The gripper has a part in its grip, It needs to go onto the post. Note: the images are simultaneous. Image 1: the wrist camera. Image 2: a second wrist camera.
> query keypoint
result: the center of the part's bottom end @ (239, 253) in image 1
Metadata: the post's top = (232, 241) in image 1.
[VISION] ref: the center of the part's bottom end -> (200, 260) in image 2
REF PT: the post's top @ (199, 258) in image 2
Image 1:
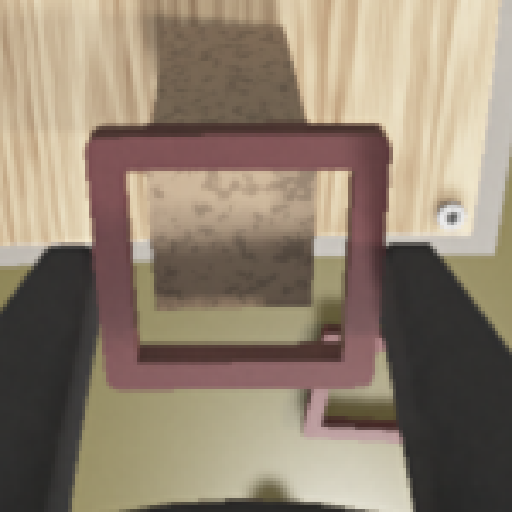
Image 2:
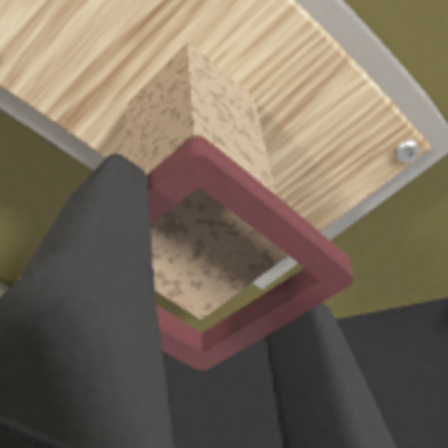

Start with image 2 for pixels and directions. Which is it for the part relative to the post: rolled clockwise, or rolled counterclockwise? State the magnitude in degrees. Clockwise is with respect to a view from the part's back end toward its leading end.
0°
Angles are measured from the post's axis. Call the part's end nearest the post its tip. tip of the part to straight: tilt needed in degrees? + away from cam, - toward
+4°
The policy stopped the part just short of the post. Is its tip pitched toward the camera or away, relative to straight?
Its tip is pitched toward the camera.
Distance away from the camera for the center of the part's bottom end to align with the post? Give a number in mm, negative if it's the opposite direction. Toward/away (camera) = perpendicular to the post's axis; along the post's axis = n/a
+1
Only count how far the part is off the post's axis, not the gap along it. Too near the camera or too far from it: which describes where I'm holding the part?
Too near the camera.
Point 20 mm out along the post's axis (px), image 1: (237, 330)
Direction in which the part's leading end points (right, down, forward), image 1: [-0.01, -0.55, 0.83]
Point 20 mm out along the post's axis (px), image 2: (203, 347)
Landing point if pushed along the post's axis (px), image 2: (200, 253)
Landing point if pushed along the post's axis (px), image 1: (238, 246)
